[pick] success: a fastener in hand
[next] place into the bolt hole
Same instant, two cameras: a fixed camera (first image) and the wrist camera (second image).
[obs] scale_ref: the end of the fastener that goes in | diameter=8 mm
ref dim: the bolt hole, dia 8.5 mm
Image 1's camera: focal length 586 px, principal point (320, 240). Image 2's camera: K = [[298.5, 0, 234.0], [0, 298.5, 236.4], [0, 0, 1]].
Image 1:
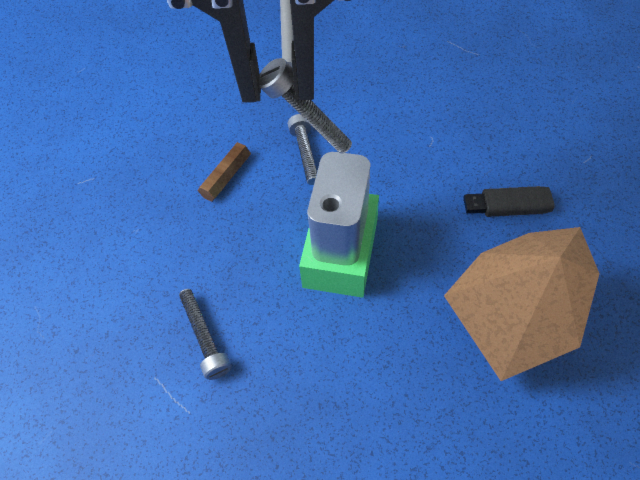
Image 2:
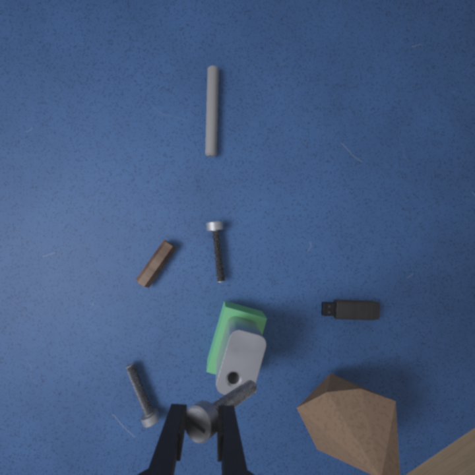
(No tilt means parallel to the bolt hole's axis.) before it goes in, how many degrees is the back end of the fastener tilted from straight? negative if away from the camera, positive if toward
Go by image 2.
+14°
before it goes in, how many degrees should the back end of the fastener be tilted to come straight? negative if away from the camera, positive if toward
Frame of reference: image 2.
-14°
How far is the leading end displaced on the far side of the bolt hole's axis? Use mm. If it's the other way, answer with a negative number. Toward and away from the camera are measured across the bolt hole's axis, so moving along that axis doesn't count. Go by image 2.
-7.5
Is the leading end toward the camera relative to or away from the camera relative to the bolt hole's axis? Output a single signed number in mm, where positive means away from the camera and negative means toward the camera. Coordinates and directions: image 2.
-7.5
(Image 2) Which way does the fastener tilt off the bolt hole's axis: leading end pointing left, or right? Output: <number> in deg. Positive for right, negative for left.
32
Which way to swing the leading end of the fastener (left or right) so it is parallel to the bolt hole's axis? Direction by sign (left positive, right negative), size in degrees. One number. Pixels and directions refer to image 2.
32
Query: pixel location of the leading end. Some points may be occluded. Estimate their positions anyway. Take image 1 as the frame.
(345, 146)
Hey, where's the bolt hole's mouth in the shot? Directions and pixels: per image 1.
(330, 203)
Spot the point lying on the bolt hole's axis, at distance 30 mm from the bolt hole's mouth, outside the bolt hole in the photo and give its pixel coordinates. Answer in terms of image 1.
(329, 165)
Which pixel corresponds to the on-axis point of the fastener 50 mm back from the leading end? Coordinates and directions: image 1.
(275, 77)
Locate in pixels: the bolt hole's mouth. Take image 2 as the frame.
(233, 379)
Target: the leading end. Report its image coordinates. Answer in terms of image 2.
(251, 386)
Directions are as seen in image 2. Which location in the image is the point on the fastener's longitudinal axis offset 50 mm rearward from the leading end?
(200, 421)
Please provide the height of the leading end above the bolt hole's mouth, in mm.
30.7 mm
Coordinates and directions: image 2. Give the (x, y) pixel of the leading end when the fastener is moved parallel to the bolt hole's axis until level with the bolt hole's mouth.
(245, 365)
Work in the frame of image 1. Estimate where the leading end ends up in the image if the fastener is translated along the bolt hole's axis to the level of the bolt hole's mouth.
(345, 186)
